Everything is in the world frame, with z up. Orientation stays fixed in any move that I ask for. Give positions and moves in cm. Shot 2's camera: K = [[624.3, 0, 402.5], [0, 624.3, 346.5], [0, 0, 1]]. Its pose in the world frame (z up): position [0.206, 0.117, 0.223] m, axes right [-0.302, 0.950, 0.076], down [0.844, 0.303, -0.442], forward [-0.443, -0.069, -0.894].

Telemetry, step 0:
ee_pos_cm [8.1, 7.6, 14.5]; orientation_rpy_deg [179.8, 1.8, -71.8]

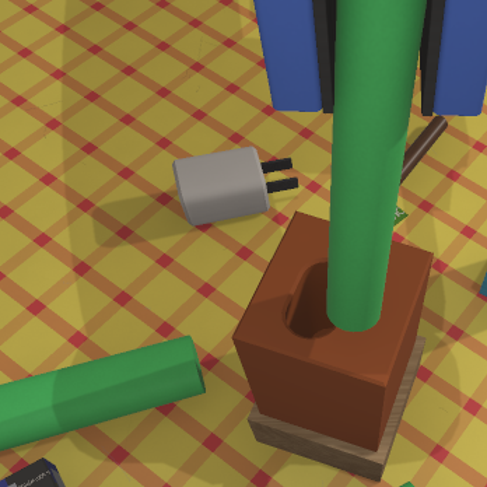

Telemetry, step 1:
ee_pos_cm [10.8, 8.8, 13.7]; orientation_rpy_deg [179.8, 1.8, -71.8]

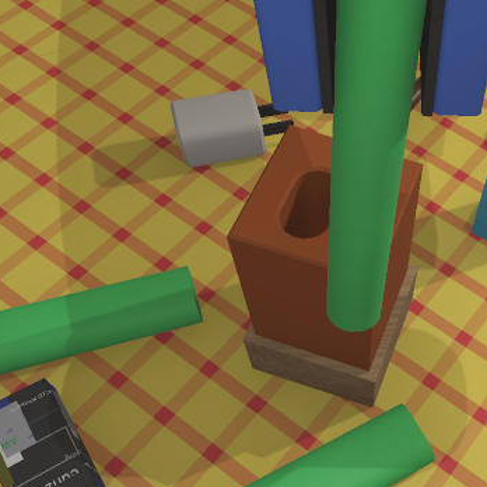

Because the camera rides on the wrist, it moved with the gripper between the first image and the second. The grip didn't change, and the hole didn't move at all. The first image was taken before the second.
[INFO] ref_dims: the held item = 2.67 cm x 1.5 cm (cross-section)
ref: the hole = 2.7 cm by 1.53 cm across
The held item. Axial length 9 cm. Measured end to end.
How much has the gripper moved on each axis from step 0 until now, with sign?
[2.7, 1.2, -0.8]
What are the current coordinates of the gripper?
[10.8, 8.8, 13.7]
